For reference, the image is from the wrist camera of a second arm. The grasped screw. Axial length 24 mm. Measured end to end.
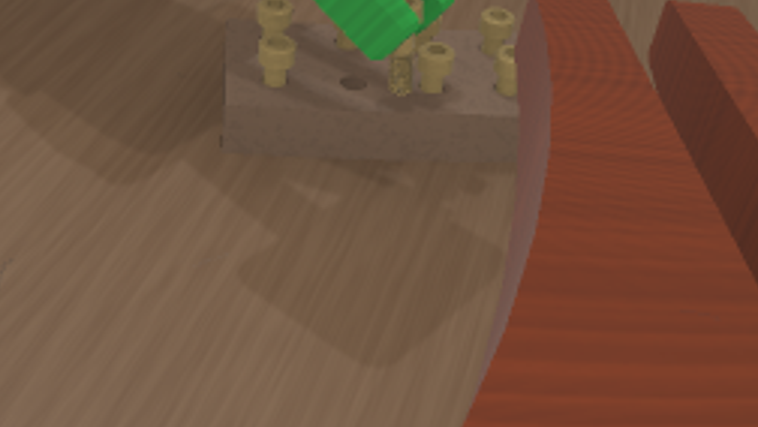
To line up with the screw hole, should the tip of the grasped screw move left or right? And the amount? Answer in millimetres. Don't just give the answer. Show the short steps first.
Leading end at (401, 88), screw hole at (353, 83)
Gap along the axis ≈ 5.5 mm
Pushed straight in, it lands at (398, 107)
Its miss has a component of 47.7 px right
Scale that way ≈ 4.03 px/mm
Offset = 47.7 / 4.03 = 11.8 mm
Final answer: 11.8 mm left
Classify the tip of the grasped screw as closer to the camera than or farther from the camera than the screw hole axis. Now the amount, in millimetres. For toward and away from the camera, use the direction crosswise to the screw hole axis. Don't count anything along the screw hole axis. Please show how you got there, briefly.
Leading end at (401, 88), screw hole at (353, 83)
Gap along the axis ≈ 5.5 mm
Pushed straight in, it lands at (398, 107)
Its miss has a component of 17.5 px closer to the camera
Scale that way ≈ 2.13 px/mm
Offset = 17.5 / 2.13 = 8.2 mm
Final answer: 8.2 mm closer
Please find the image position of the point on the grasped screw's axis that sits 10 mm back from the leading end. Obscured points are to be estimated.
(402, 53)
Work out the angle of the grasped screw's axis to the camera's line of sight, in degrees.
58
